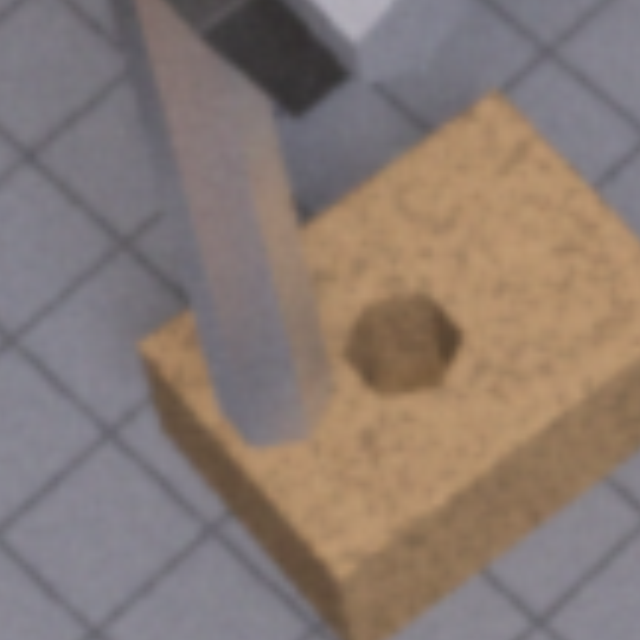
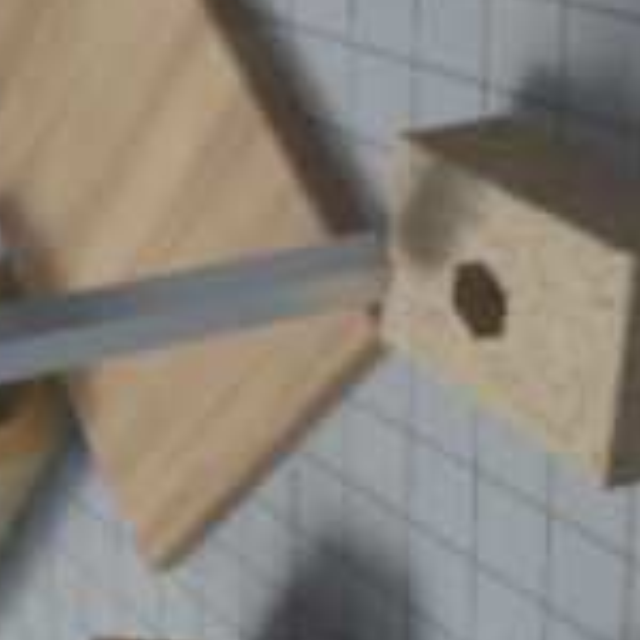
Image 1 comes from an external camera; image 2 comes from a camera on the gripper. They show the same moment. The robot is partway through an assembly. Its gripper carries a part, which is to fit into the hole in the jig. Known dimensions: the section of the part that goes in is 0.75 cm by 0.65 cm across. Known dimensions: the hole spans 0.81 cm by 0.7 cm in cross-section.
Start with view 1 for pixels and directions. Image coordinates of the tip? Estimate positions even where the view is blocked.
(277, 402)
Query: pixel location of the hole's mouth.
(403, 344)
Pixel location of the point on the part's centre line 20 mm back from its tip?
(237, 243)
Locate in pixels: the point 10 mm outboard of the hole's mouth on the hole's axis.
(387, 267)
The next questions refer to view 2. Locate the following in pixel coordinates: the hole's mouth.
(479, 300)
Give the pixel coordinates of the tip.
(374, 267)
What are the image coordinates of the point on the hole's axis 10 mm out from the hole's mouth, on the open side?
(385, 320)
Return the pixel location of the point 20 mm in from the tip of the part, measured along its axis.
(189, 304)
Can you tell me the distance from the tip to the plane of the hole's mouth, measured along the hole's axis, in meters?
0.004
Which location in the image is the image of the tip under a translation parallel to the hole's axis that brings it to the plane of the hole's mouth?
(409, 259)
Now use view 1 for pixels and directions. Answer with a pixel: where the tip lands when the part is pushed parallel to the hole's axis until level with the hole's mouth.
(284, 432)
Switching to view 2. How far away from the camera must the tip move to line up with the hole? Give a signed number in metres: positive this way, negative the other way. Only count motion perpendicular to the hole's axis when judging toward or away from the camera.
-0.008
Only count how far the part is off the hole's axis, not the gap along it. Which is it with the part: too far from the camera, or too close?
Too far from the camera, 8 mm.
